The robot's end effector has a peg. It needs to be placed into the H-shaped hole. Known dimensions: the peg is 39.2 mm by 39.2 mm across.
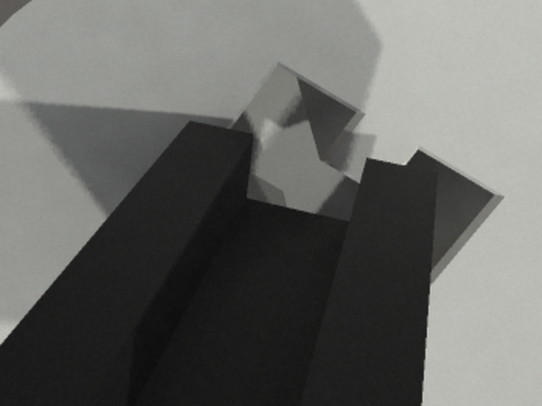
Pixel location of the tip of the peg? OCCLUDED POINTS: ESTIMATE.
[295, 264]

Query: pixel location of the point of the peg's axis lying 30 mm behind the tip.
[260, 360]

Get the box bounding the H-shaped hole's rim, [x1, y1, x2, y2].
[144, 81, 485, 368]

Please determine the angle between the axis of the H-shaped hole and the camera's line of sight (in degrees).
36 deg

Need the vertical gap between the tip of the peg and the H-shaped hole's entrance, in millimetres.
12.6 mm

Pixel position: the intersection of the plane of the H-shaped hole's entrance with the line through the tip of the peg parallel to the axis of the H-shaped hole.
[285, 217]

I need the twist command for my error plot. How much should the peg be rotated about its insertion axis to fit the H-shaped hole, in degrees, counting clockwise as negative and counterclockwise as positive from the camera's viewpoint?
-28°

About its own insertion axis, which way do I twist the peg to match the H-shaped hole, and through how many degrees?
Clockwise, through 28 degrees.

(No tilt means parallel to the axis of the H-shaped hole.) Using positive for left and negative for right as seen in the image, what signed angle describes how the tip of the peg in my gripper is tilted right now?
-13°

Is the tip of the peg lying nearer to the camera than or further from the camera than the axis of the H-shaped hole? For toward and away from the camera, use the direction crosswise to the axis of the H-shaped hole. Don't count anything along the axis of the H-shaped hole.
nearer

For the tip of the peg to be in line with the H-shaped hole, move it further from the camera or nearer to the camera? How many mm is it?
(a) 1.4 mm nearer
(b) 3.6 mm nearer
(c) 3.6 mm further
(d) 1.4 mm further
c

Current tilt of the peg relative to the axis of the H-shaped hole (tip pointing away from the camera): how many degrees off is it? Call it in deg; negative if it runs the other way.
15
